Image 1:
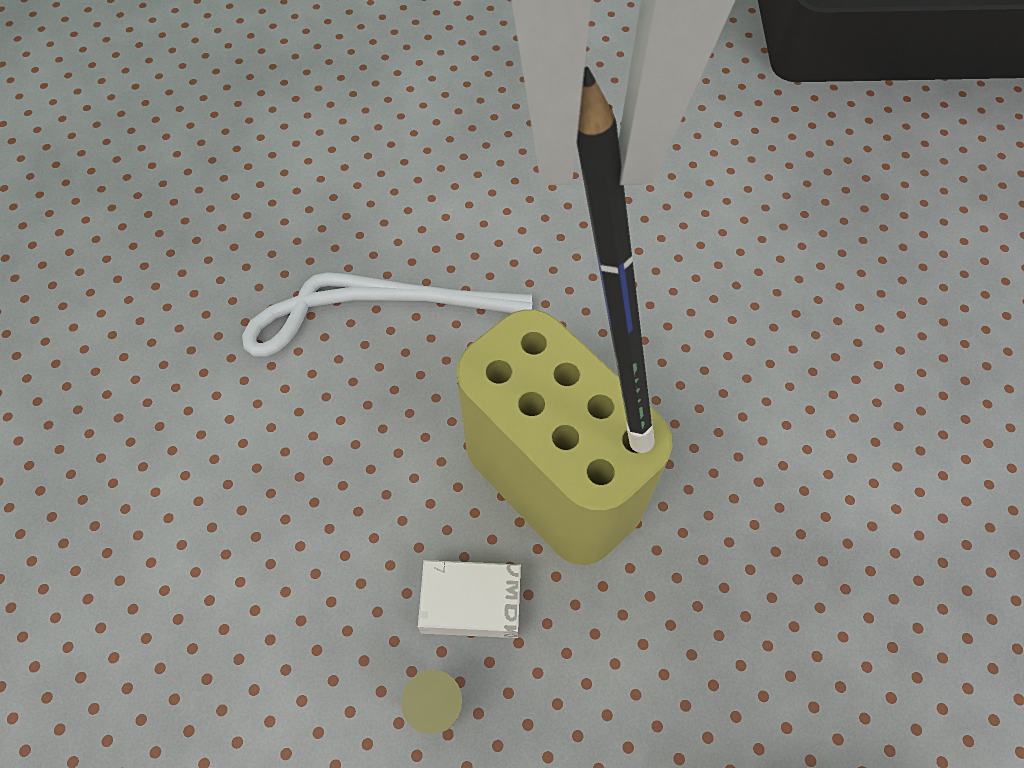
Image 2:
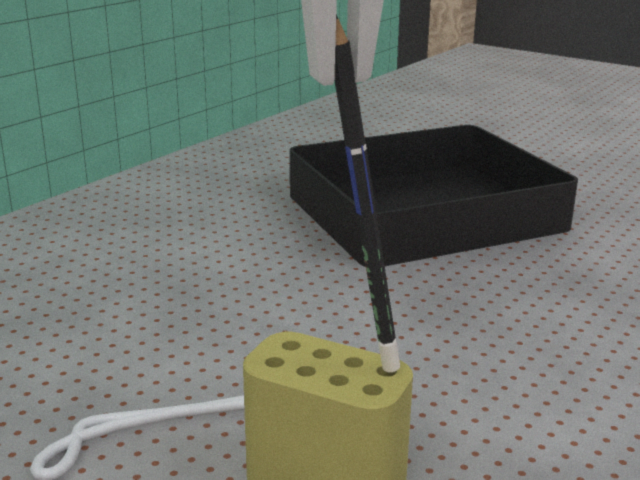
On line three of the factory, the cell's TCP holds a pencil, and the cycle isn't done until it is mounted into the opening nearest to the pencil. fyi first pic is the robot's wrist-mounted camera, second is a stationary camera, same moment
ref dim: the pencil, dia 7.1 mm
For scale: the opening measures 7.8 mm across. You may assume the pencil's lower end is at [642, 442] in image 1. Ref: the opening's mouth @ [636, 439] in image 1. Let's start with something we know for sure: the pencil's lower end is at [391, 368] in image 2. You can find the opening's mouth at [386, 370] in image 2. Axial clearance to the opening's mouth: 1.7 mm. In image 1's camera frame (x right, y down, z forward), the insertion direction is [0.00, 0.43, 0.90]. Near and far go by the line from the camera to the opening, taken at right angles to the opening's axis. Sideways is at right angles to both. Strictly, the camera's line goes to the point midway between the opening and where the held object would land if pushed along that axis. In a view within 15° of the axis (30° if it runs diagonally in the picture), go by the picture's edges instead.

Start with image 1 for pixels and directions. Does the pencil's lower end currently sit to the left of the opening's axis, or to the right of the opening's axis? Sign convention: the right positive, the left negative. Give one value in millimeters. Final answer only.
1.9
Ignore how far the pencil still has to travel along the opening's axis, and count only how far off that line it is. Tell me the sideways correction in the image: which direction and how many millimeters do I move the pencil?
Left, 1.9 mm
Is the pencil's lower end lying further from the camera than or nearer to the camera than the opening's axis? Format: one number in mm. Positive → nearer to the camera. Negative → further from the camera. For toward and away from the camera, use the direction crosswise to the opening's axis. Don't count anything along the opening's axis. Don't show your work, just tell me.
1.0
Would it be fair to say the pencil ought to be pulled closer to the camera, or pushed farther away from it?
pushed
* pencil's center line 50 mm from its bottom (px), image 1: [630, 363]
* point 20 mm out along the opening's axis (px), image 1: [645, 411]
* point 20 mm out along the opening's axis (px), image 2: [388, 327]
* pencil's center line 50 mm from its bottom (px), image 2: [374, 260]
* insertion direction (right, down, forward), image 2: [-0.01, 0.91, 0.42]
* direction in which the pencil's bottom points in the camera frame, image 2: [0.17, 0.87, 0.47]
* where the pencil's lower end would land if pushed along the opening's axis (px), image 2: [391, 372]
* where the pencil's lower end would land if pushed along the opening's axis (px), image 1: [641, 444]
